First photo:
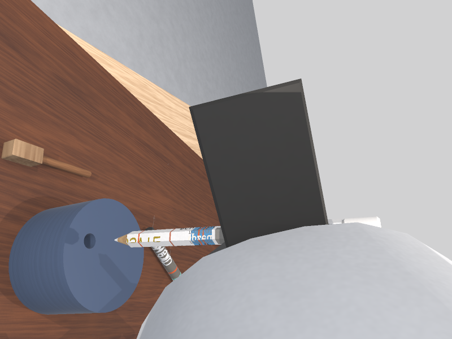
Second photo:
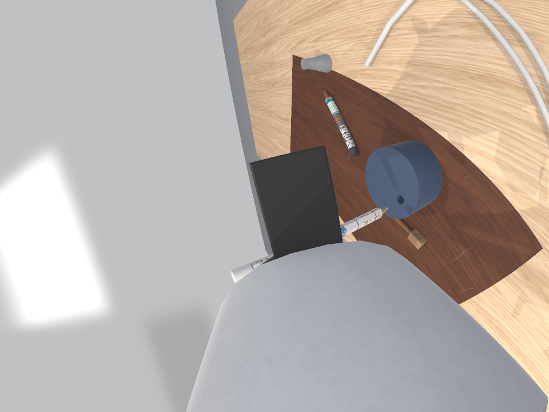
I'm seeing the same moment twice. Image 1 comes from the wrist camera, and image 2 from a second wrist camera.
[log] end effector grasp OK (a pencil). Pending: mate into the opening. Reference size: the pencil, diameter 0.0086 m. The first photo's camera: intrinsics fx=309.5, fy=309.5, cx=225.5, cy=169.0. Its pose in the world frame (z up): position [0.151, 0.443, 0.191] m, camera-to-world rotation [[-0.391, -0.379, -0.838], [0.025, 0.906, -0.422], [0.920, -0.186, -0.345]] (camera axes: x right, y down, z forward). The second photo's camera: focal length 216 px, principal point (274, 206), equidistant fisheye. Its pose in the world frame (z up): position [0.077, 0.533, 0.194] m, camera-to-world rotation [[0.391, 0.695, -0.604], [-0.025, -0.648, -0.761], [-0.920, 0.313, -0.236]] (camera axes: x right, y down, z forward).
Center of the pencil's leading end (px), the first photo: (115, 240)
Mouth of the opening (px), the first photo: (89, 241)
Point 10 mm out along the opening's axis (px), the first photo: (103, 239)
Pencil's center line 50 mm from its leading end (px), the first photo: (190, 236)
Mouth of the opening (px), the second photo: (400, 199)
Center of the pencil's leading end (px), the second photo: (387, 207)
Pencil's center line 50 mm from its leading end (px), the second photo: (345, 229)
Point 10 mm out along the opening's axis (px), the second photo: (393, 203)
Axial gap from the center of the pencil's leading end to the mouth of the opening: 21.5 mm
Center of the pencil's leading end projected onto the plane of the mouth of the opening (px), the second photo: (403, 200)
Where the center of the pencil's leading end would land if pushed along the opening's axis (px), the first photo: (85, 243)

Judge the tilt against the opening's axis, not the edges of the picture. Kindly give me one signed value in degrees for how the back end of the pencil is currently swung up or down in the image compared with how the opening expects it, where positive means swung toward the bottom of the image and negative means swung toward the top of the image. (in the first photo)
+4°

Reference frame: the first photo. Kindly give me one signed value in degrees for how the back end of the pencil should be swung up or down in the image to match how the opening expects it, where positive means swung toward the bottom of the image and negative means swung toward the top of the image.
-4°

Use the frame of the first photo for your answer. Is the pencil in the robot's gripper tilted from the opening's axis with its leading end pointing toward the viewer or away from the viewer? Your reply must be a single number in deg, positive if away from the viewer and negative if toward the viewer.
5

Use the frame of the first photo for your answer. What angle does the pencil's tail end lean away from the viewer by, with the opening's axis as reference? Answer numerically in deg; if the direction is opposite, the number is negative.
-5

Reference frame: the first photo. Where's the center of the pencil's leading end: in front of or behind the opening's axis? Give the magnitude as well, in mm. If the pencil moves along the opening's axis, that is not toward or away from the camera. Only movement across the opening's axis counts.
In front, 3.2 mm

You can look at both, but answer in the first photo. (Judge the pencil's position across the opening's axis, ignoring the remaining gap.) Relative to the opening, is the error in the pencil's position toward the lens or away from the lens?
Toward the lens

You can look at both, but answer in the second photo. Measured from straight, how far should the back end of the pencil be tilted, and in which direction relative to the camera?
6°, away from the camera

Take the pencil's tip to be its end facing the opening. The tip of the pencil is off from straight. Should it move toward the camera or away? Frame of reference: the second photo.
toward
